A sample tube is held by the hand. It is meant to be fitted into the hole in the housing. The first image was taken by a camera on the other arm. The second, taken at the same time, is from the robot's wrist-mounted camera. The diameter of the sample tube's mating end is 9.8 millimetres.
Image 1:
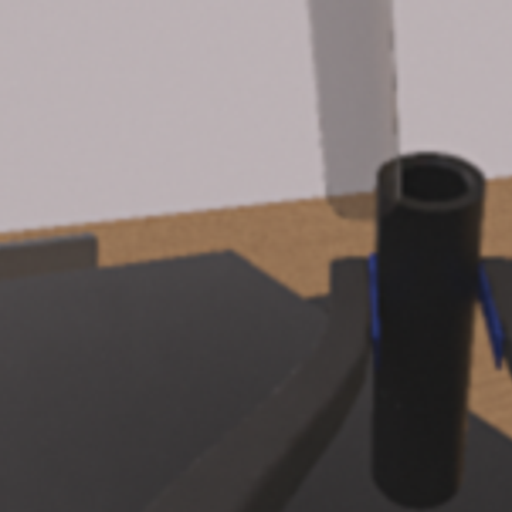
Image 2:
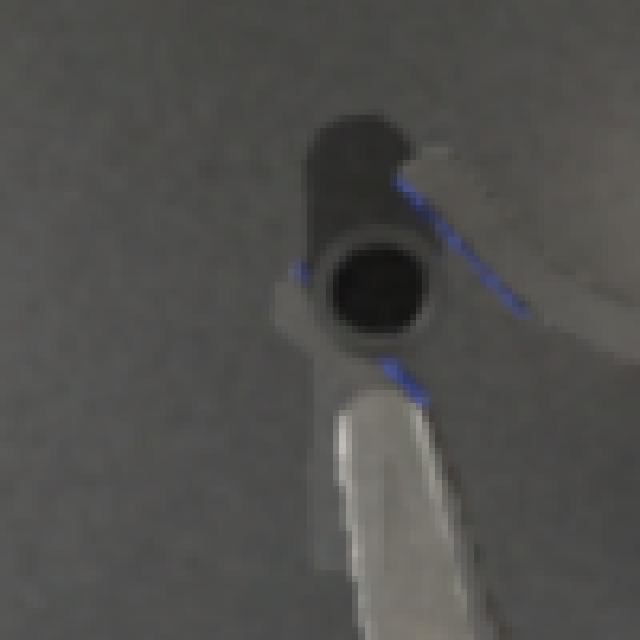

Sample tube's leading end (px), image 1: [363, 198]
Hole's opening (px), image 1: [430, 179]
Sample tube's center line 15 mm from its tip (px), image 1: [357, 105]
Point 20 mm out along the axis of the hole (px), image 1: [437, 53]
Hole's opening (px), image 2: [380, 294]
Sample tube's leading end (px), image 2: [379, 424]
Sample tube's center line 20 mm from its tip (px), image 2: [397, 522]
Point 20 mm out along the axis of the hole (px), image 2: [390, 355]
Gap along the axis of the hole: 3.5 mm
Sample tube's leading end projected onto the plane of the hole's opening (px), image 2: [378, 412]
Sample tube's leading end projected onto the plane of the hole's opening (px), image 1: [363, 220]
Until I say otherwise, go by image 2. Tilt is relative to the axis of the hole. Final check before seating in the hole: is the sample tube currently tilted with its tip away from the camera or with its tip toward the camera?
It is tilted with its tip 8° toward the camera.
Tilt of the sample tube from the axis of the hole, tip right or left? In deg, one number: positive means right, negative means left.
-1
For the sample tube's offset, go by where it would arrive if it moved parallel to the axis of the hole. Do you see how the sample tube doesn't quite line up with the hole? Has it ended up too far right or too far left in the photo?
It's ended up too far left.
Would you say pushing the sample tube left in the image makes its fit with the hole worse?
Yes
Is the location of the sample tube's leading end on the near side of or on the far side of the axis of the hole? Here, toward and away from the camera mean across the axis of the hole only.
Far side
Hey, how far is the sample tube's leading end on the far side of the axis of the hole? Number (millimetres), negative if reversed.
14.1
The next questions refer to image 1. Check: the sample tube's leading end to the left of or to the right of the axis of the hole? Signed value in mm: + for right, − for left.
-9.2
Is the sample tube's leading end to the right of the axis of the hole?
No
